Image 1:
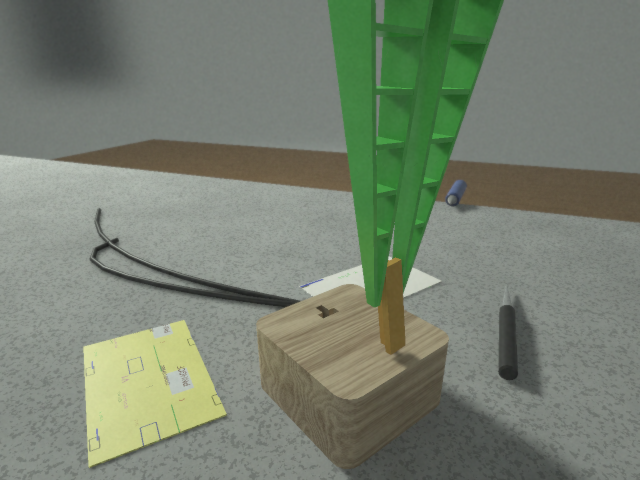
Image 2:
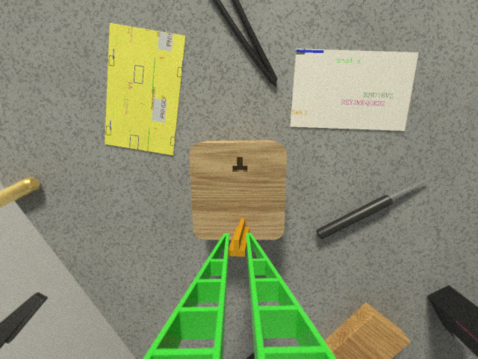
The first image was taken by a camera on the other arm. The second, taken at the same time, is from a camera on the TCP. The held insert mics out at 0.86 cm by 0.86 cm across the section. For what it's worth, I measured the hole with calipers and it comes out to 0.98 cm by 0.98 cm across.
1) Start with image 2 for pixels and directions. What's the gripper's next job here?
Swing the held insert's rear end 5.0° right and 4.5° to the far side, pivoting on its tip. Shift the held insert 3.8 mm left and 39.9 mm to the near side. Then slide it straight in.
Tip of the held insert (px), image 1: [390, 345]
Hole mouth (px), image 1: [324, 310]
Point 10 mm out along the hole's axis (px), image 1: [324, 292]
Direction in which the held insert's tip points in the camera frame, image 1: [0.12, 0.91, 0.39]
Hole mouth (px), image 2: [239, 164]
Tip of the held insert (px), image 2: [243, 224]
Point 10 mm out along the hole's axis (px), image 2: [239, 166]
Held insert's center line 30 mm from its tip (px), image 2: [238, 242]
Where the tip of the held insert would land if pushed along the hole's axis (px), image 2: [243, 223]
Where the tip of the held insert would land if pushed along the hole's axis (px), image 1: [390, 349]
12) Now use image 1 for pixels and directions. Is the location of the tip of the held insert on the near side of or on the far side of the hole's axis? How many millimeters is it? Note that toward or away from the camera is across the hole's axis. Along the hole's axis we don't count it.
Near side, 27.6 mm
